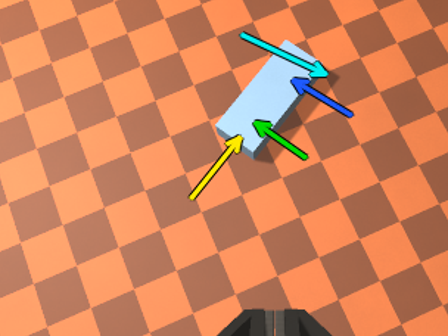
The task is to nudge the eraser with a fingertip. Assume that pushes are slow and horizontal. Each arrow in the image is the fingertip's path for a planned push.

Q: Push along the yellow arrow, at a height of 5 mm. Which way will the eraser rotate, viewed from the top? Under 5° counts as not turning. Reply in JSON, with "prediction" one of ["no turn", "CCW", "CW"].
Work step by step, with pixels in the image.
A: The push goes from [191, 197] to [239, 138].
In the image, it goes mostly up.
The center of mass is at [269, 99].
The push's line passes through the center of mass.
Pushing up, through the center of mass, slides it with almost no turn.
Answer: {"prediction": "no turn"}
